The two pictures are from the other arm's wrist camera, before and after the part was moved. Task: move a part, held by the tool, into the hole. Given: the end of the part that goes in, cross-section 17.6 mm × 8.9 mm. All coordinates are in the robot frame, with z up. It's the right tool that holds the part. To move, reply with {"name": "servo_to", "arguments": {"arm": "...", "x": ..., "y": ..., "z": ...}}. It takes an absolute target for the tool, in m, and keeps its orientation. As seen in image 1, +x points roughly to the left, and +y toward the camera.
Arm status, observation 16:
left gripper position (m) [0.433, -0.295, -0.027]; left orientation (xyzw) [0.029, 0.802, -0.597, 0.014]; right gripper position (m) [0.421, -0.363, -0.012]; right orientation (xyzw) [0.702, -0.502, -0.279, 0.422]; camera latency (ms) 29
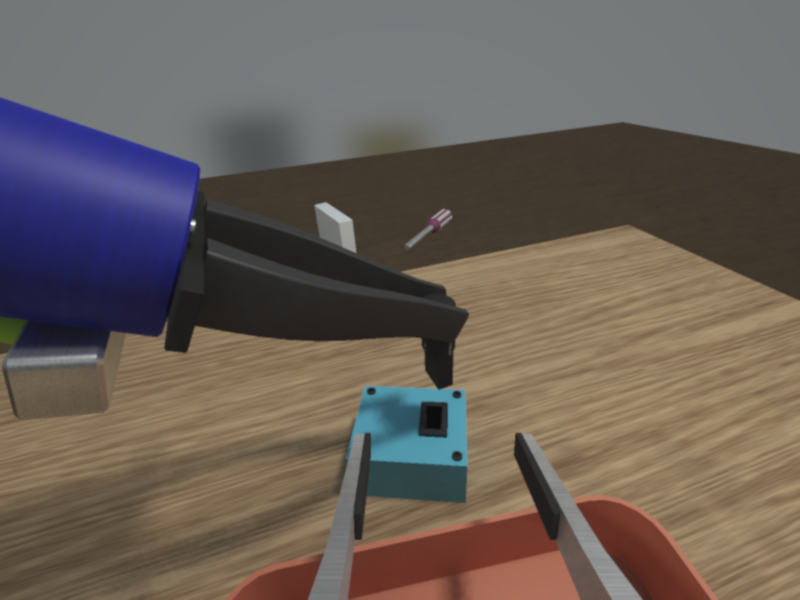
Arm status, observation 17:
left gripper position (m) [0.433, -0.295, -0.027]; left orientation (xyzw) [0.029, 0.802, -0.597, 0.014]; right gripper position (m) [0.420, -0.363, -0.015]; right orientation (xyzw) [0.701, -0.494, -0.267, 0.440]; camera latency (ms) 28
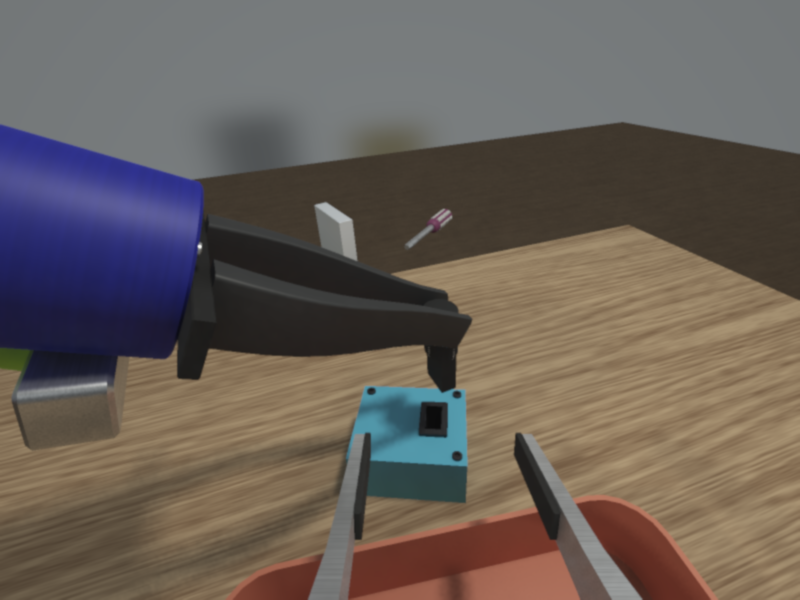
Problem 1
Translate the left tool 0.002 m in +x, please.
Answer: {"name": "servo_to", "arguments": {"arm": "left", "x": 0.435, "y": -0.295, "z": -0.027}}
